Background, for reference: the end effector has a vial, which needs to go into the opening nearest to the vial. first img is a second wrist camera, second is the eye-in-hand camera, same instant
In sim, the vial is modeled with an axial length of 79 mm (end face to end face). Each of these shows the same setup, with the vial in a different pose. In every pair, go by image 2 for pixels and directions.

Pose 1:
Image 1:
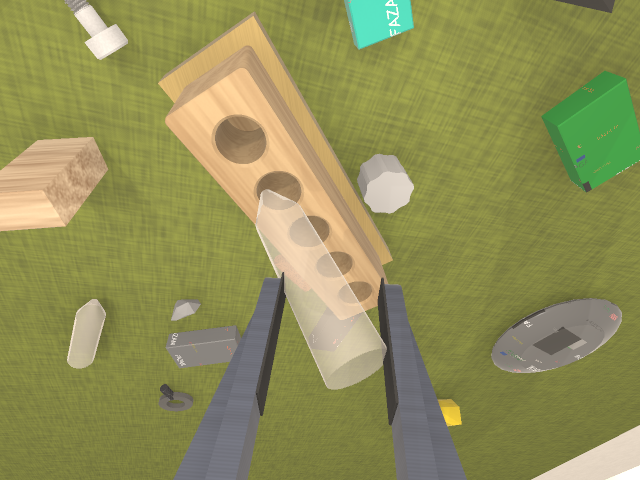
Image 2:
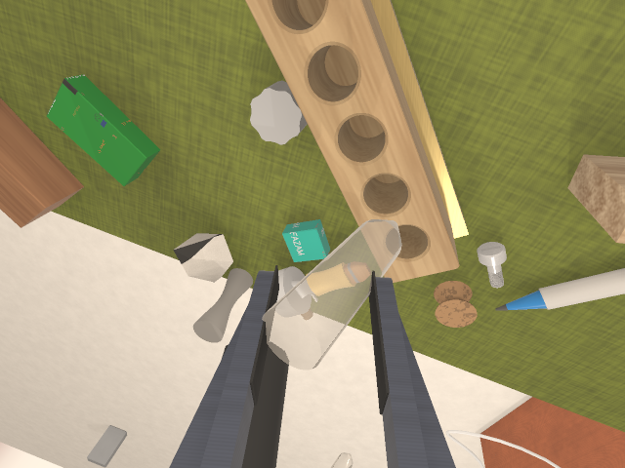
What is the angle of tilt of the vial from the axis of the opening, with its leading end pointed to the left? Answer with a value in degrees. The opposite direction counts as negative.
-18
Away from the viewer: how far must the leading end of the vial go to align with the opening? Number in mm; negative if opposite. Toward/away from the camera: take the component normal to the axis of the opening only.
-7.8
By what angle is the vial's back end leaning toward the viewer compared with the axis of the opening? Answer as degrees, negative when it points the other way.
+7
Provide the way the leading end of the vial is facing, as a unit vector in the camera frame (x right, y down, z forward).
[0.52, -0.40, 0.76]

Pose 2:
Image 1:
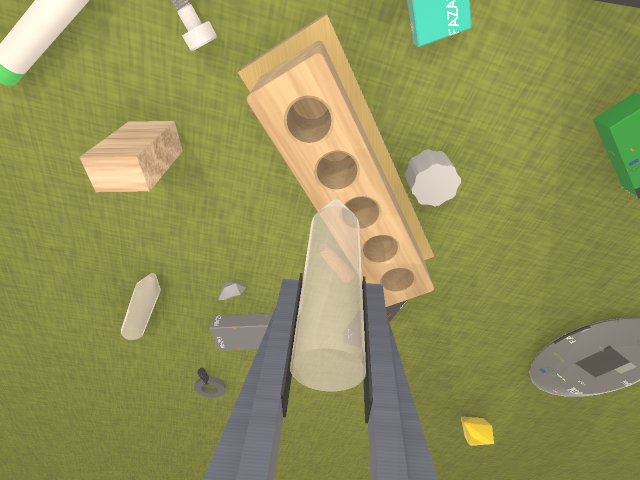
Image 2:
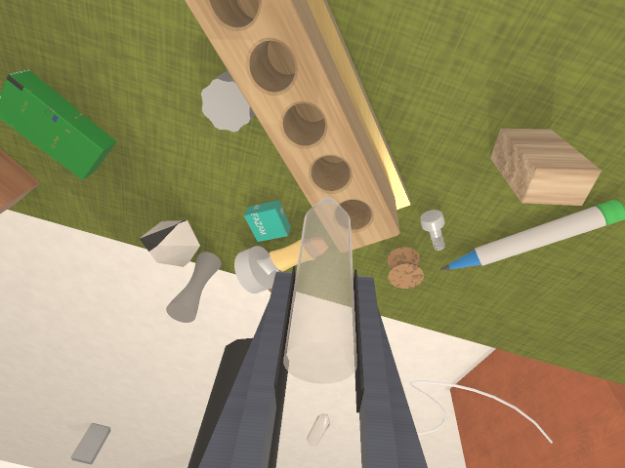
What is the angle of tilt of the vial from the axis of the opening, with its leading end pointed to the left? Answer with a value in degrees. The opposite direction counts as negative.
+3
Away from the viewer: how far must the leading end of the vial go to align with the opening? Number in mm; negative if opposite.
+1.6
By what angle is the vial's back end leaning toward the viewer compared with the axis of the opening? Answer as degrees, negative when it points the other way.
+1
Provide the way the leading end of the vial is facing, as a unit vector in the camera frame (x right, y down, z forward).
[0.07, -0.61, 0.79]

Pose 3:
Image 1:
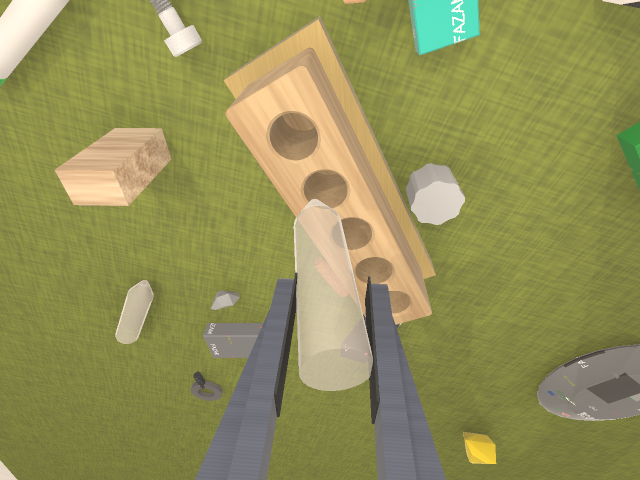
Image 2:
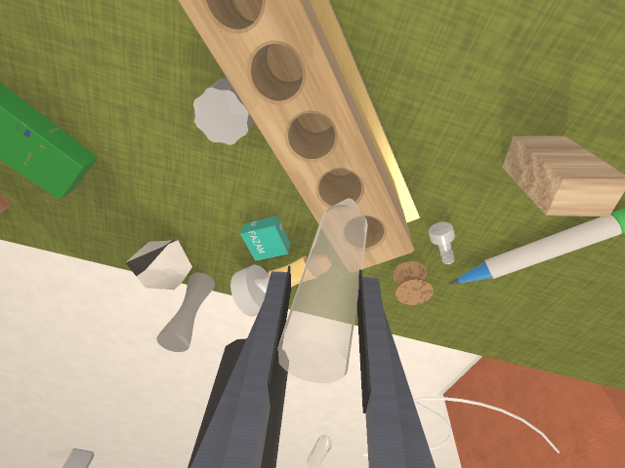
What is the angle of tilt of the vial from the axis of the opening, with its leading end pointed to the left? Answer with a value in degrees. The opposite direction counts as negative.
-8
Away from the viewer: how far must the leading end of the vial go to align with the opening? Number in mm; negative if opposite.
-0.7
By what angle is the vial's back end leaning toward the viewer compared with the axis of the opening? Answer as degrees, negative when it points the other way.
0
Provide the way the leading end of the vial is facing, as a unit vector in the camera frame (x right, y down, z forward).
[0.21, -0.59, 0.78]

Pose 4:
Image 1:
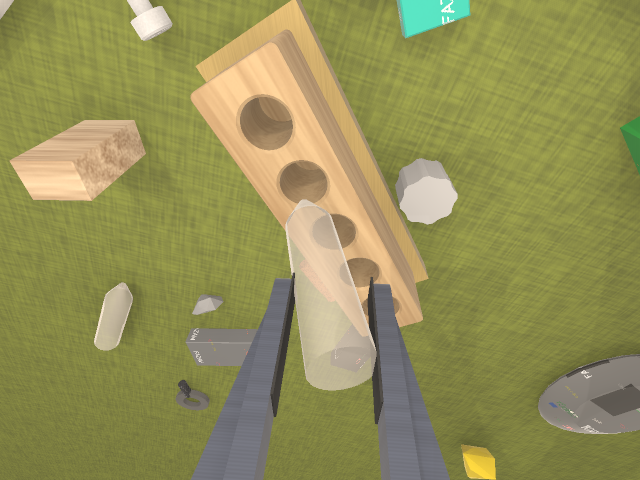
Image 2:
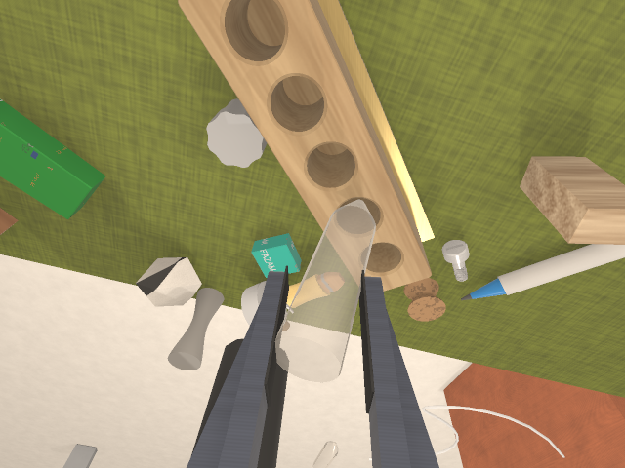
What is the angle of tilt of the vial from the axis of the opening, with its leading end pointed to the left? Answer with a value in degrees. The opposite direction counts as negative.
-13
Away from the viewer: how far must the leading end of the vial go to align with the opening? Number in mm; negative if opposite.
+8.2
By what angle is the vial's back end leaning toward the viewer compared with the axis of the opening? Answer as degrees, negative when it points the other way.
+2
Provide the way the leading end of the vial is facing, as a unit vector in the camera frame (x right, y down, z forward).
[0.28, -0.58, 0.76]

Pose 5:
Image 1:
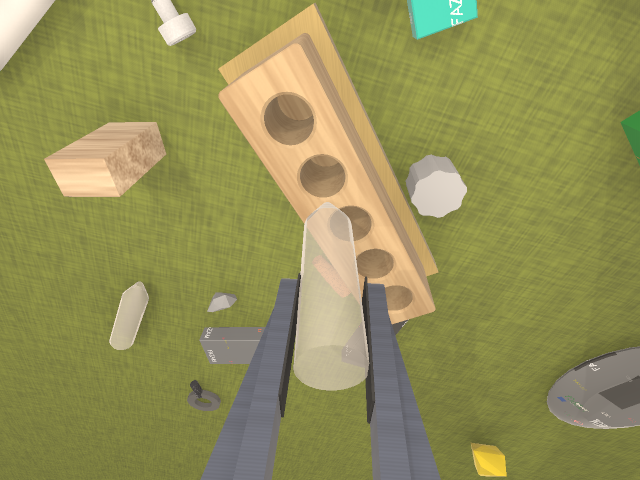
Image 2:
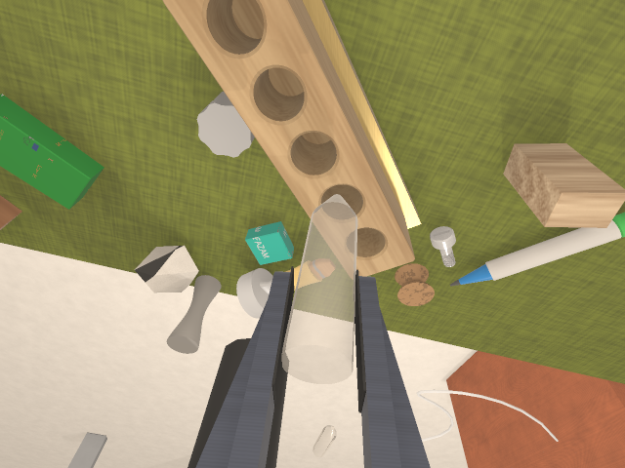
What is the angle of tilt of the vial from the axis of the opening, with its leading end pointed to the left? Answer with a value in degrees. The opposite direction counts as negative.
-3
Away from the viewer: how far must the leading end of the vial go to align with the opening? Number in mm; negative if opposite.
+8.9
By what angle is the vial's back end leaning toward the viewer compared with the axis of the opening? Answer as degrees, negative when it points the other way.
0
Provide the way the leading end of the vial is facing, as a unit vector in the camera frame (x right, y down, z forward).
[0.13, -0.63, 0.77]

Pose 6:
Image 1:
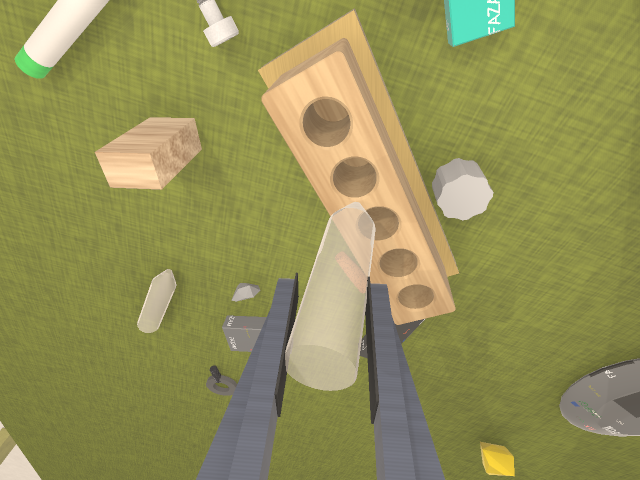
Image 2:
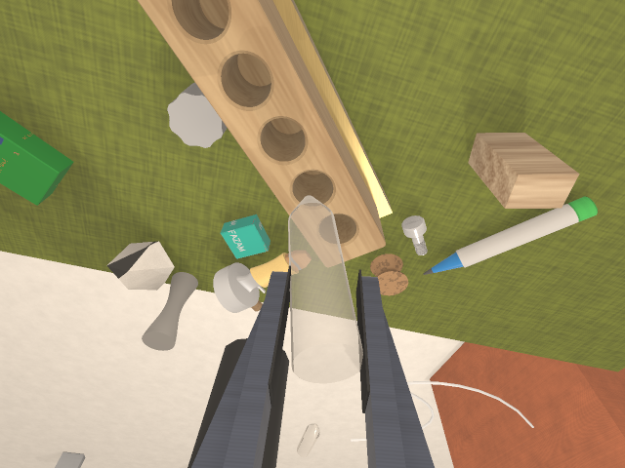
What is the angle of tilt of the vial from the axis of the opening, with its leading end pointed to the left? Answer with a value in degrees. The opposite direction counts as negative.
+5
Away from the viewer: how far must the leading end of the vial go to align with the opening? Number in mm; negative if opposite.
+4.4
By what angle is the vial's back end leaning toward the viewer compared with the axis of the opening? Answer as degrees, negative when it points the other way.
0
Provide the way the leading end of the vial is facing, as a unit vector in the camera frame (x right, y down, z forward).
[-0.07, -0.62, 0.78]
